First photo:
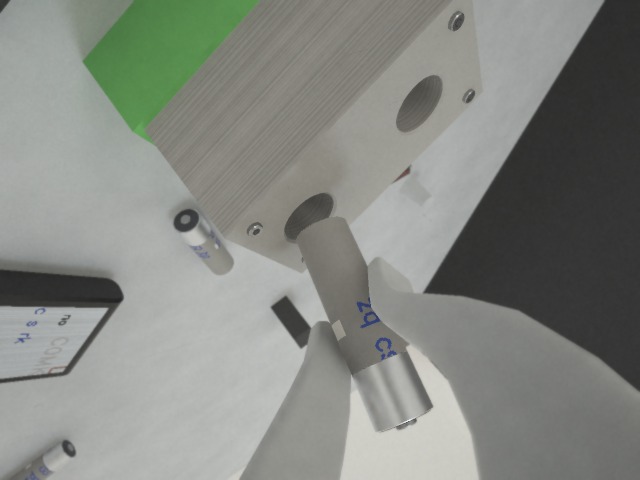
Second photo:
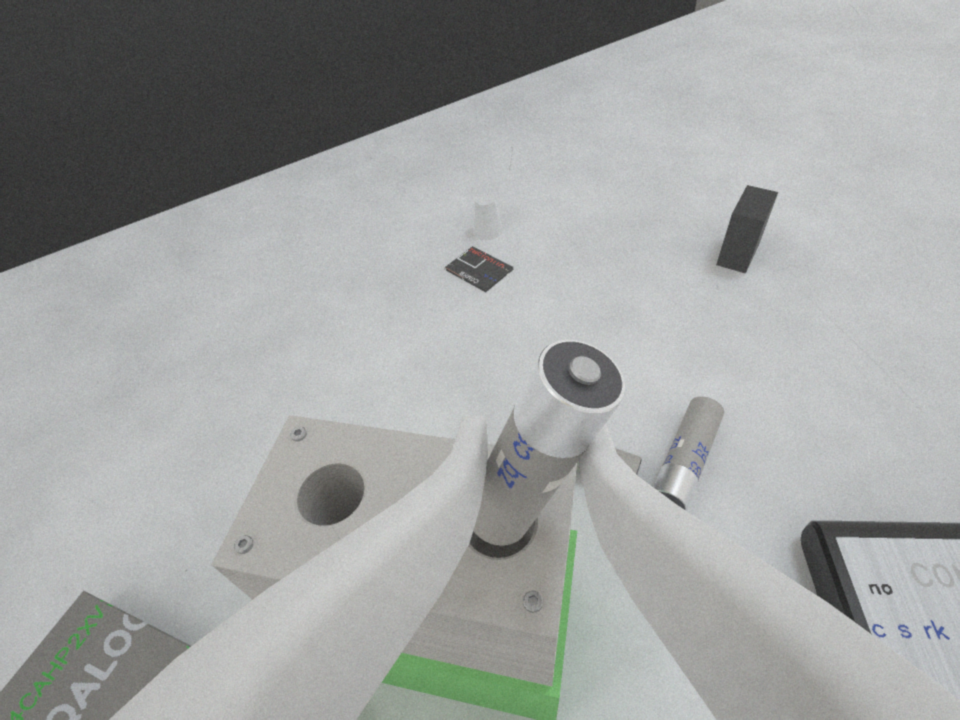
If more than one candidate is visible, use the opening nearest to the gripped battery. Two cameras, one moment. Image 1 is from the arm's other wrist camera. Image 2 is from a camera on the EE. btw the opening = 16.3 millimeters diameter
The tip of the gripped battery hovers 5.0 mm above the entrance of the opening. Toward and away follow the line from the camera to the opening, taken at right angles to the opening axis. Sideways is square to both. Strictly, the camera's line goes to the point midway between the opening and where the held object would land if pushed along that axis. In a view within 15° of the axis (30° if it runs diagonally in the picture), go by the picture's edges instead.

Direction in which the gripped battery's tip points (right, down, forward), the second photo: [-0.24, 0.64, 0.73]
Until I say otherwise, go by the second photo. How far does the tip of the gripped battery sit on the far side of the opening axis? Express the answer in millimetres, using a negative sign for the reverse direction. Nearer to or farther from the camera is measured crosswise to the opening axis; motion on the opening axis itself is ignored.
-0.7
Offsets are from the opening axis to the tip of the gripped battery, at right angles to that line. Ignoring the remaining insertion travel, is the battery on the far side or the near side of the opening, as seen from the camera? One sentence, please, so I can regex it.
It is on the near side.
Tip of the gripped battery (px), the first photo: (320, 230)
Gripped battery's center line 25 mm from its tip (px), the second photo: (532, 455)
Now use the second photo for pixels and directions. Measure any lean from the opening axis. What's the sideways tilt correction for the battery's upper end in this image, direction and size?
Left, 18.3°
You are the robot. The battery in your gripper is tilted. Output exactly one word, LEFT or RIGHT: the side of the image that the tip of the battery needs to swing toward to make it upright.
RIGHT
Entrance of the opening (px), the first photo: (311, 218)
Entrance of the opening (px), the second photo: (498, 520)
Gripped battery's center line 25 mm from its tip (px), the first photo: (359, 317)
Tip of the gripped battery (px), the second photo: (497, 514)
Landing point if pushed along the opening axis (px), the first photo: (309, 218)
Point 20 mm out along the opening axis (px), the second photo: (493, 477)
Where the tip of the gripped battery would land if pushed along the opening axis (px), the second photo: (498, 523)
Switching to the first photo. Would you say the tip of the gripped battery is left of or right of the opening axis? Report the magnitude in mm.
0.2 mm left
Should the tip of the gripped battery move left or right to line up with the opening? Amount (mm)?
0.2 mm right
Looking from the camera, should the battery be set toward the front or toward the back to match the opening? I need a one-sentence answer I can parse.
It should be set toward the back.
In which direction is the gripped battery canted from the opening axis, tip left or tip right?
Right
